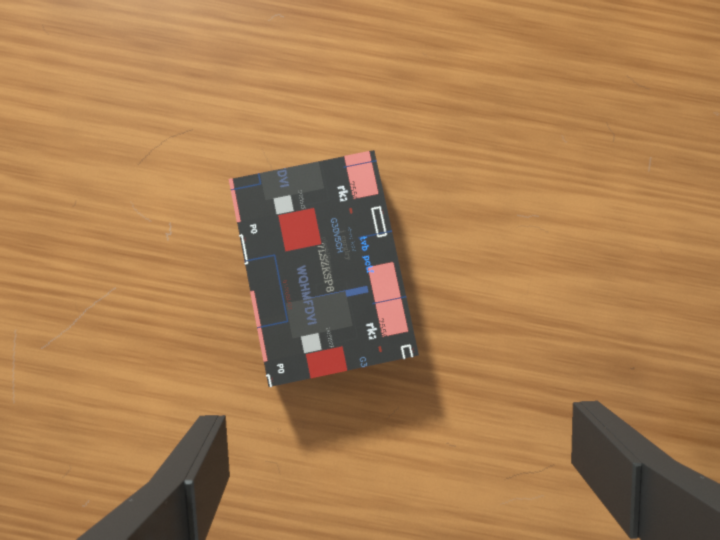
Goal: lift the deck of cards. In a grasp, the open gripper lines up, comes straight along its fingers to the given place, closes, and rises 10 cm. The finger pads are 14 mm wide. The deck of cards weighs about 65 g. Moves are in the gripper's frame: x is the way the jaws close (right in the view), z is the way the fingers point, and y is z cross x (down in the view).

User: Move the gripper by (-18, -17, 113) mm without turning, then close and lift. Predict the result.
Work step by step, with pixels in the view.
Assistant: Open fingertips: (234, 279) and (422, 273)
Their height above the table: 11 mm
Way in: clear.
The fingers overlap it by 7 mm from their tips.
Width at the pads: 61 mm
Once gripped, the pads press on it about 10° from head-on.
Weight: about 65 g
Center of mass: (323, 268)
The pads can hold that.
Answer: It's held firmly, and lifts cleanly.
